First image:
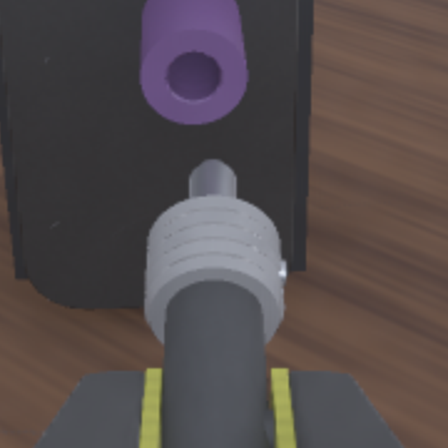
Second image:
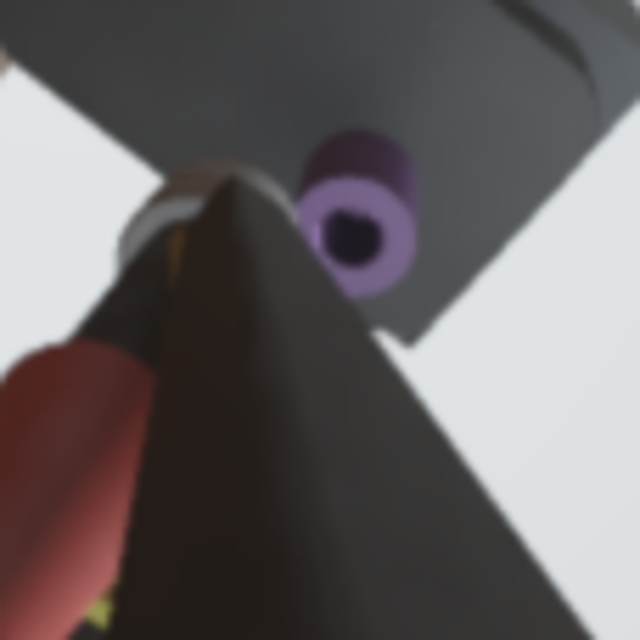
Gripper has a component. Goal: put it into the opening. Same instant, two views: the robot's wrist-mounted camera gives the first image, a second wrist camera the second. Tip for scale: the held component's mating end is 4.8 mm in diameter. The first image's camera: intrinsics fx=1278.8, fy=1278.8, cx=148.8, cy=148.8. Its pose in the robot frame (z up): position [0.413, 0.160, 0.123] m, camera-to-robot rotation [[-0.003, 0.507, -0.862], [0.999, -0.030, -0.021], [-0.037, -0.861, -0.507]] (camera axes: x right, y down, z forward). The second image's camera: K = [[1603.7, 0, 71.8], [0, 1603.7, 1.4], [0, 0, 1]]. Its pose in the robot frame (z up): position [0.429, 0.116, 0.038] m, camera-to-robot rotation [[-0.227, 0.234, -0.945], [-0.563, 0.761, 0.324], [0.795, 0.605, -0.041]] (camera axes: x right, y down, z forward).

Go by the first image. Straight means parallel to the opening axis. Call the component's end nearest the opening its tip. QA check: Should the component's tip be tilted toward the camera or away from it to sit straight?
The tip should be tilted 5° away from the camera.
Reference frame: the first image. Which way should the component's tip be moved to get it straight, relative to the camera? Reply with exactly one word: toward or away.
away
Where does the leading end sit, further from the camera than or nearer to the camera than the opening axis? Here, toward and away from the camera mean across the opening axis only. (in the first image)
Further
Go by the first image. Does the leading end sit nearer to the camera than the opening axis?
No
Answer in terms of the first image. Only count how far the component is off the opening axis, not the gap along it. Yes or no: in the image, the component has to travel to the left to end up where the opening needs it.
Yes
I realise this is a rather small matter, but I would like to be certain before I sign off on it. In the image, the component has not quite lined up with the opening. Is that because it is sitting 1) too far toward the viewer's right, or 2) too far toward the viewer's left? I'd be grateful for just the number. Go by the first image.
1
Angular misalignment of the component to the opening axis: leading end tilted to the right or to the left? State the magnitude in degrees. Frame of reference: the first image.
Right, 2 degrees
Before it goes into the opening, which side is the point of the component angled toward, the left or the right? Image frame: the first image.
It's angled toward the right.
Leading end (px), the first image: (212, 169)
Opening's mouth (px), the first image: (194, 77)
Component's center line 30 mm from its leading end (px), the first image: (214, 383)
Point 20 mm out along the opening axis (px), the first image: (200, 182)
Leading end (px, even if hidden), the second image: (248, 195)
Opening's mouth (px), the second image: (351, 237)
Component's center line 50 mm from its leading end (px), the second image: (90, 434)
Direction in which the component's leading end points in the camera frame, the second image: [0.28, -0.15, 0.95]
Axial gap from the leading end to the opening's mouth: 3 mm
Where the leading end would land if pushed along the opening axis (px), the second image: (252, 185)
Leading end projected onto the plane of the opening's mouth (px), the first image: (211, 157)
